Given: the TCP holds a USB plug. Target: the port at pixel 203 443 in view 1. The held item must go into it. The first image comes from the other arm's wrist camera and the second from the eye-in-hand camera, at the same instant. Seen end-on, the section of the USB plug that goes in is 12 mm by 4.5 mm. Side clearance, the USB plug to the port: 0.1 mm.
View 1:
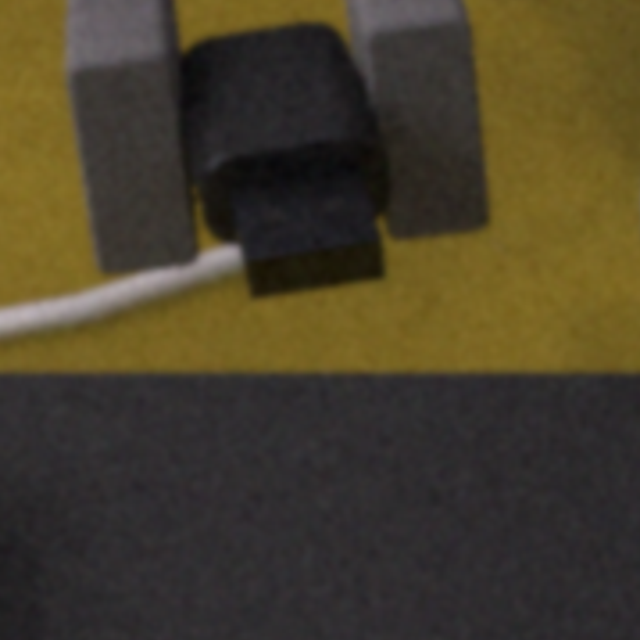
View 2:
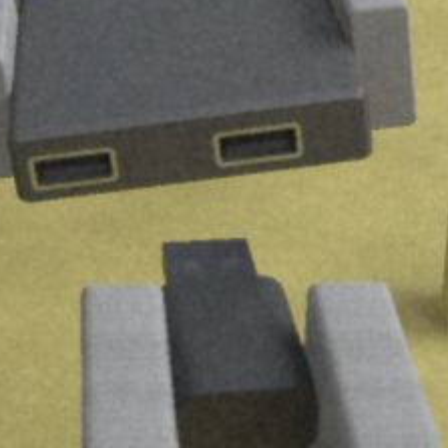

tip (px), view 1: [316, 269]
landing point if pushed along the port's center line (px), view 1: [343, 452]
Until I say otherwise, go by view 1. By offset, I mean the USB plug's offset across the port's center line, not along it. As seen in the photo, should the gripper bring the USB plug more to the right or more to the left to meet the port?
It should bring it more to the left.
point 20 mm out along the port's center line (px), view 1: [193, 289]
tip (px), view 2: [204, 252]
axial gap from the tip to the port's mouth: 24 mm
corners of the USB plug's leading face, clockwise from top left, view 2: [161, 240], [246, 236], [245, 263], [161, 268]
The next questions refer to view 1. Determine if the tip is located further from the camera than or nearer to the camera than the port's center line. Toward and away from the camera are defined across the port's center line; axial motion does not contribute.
further
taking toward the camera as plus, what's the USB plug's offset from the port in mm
-2 mm
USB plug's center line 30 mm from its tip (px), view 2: [243, 402]
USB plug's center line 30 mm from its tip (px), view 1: [269, 91]
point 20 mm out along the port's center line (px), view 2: [275, 219]
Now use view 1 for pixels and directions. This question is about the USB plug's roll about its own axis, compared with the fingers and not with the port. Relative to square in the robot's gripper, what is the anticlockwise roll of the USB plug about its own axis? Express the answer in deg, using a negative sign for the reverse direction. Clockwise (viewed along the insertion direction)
0.0
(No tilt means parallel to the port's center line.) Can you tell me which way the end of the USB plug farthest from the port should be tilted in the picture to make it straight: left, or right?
Right
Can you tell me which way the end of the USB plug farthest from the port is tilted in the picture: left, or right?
Left
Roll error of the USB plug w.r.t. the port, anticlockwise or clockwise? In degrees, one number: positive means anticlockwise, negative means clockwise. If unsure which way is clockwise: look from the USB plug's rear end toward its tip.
-7.9
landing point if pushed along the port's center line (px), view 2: [190, 158]
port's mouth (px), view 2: [258, 144]
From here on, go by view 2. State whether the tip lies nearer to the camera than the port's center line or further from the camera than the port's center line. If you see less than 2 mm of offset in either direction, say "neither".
neither
